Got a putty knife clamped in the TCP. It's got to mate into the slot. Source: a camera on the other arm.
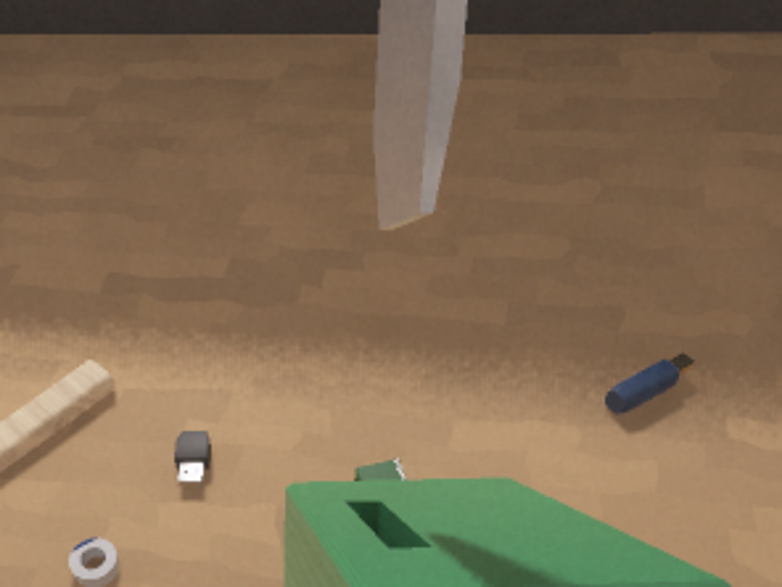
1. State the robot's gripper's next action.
It's lined up and straight, so guide it straight in.

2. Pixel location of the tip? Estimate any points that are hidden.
(403, 222)

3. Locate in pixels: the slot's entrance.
(383, 521)

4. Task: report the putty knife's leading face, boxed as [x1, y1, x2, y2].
[379, 213, 433, 230]

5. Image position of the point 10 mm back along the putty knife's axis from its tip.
(413, 80)

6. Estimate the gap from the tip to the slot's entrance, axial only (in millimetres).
25.6

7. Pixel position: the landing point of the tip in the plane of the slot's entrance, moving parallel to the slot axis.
(383, 521)

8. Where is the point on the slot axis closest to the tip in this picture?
(403, 222)
